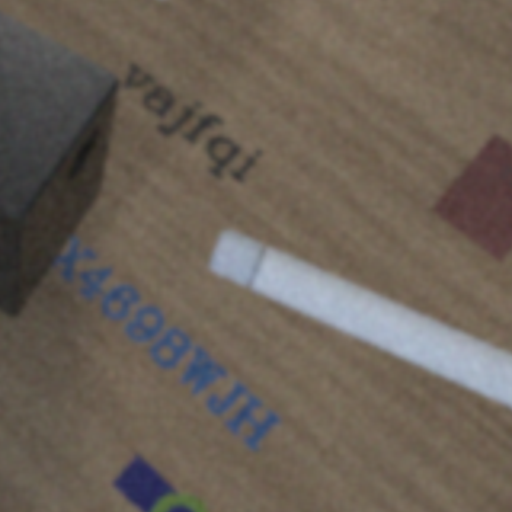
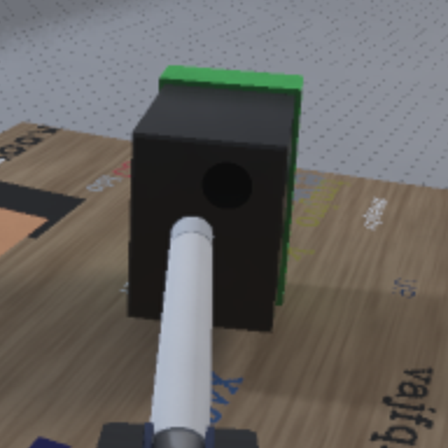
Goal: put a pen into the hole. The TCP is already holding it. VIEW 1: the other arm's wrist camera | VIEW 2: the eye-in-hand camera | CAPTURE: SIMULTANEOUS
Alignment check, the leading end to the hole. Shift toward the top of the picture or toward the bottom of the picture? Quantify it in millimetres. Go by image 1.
2.9 mm up
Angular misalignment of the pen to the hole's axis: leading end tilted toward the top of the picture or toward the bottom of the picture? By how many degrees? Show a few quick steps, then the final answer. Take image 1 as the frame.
Leading end at (216, 248)
50 mm back along its center line: (463, 359)
If it were straight, that would be at (454, 386)
The difference has a component of 28.2 px toward the top of the picture
At about 5.32 px/mm, that's 28.2 / 5.32 = 5.3 mm
Its back end leans asin(5.3 / 50) = 6° that way, so its leading end points toward the bottom of the picture
Final answer: 6° down
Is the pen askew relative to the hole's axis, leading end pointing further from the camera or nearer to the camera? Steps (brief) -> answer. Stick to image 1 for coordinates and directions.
If it were straight, the pen would be seen about 86° from end-on
It's seen about 90° from end-on
Its back end leans 90 - 86 = 4° further from the camera, so its leading end points nearer to the camera
Final answer: Nearer
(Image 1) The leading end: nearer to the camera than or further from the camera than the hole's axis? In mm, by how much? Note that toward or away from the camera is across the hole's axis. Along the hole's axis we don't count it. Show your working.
Image 1: leading end at (216, 248), hole at (83, 155)
Image 2: leading end at (192, 233), hole at (227, 186)
Let g be the gap along the axis, d the offset away from image 1's camera, and s the offset downward in image 1
s ≈ 2.9 mm
In image 1 it looks 32.1 mm out along the axis: 0.98 g + 0.19 d = 32.1
In image 2 it looks 12.1 mm out along the axis: 0.38 g + 0.73 d + 0.57 s = 12.1
Solving: g = 33.3 mm, d = -3.0 mm
Final answer: 3.0 mm nearer
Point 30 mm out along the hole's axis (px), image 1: (209, 227)
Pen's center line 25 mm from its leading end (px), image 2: (188, 288)
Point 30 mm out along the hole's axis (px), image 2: (212, 235)
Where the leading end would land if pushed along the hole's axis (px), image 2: (211, 179)
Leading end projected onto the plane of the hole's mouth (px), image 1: (74, 165)
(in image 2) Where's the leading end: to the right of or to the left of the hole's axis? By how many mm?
4.2 mm left
